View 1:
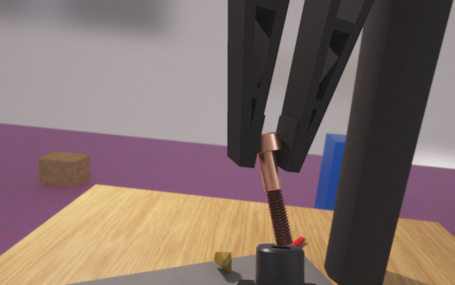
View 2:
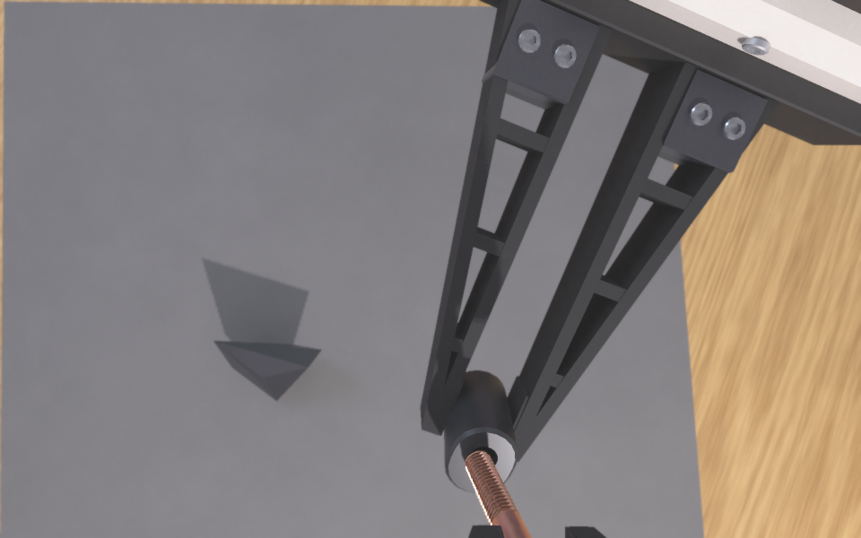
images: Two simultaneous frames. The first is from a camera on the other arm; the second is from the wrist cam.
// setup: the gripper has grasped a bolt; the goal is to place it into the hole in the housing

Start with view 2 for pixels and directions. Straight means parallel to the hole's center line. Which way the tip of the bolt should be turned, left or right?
It should be turned to the right.
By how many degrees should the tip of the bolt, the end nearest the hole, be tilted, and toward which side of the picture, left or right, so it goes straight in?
14° to the right
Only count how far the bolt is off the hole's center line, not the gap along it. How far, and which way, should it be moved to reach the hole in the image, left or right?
1 mm right
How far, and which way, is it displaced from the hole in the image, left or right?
1 mm left
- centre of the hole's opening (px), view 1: [280, 247]
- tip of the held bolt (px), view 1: [284, 244]
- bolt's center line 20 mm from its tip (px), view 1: [272, 183]
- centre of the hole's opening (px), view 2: [483, 458]
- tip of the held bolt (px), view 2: [477, 461]
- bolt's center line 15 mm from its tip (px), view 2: [501, 510]
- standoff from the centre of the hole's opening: 1 mm
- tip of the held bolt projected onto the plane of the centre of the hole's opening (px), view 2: [477, 458]
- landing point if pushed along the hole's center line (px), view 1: [284, 247]
